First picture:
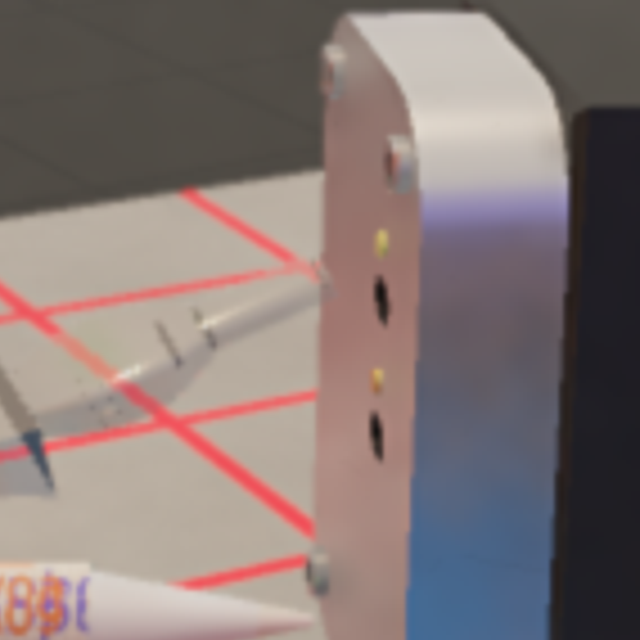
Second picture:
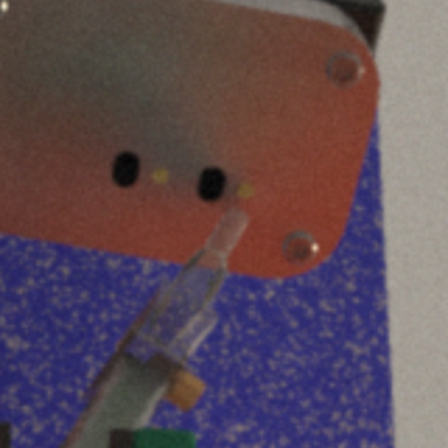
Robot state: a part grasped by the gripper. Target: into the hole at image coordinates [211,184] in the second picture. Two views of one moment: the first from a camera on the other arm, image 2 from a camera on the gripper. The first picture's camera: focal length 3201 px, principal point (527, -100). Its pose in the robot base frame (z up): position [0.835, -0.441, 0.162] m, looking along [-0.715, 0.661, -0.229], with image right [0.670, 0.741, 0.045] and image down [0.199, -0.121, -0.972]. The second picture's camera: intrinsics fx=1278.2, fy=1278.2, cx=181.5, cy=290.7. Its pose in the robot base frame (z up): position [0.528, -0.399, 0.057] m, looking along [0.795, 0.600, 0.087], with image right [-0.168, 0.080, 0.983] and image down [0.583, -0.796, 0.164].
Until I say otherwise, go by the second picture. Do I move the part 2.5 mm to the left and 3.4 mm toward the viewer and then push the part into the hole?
Not yet. Swing the part's rear end 20 deg to the right and 6 deg toward the viewer, pivoting on its tip. Roll it 20 deg anticlockwise, as seen from its rear end. Then make that move, and guide it straight in.
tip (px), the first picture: (322, 274)
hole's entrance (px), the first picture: (381, 300)
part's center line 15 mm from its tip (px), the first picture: (147, 353)
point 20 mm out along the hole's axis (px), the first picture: (129, 313)
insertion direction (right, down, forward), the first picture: [0.97, -0.02, 0.26]
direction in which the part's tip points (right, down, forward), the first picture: [0.87, -0.36, 0.35]
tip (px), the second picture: (233, 221)
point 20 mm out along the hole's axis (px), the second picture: (216, 246)
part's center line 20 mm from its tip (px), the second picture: (183, 304)
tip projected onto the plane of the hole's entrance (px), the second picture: (232, 206)
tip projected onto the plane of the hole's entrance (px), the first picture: (390, 271)
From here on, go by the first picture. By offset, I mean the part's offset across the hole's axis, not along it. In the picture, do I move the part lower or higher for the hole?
Move it lower in the picture.
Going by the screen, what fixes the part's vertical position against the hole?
Bring it lower
